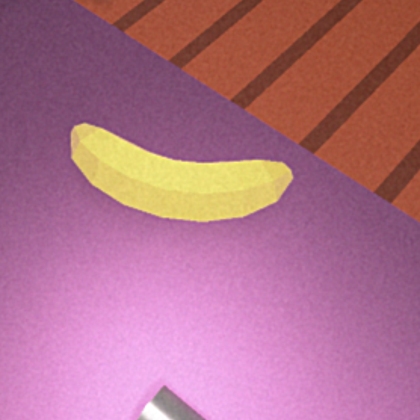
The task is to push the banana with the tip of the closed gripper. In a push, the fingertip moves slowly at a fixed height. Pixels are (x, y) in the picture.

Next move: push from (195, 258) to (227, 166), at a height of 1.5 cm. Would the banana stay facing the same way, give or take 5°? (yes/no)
no
